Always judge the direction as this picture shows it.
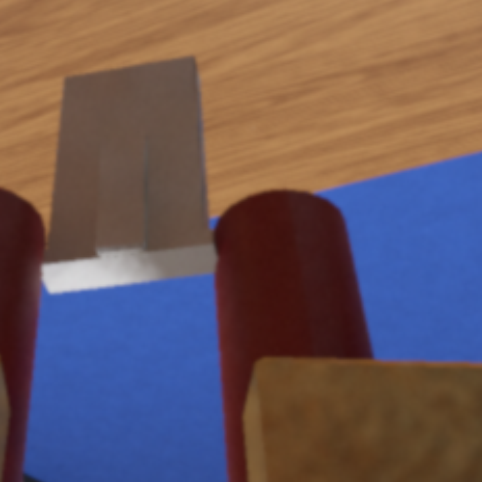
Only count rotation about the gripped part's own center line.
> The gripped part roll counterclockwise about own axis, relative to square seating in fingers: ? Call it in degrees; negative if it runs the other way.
+14
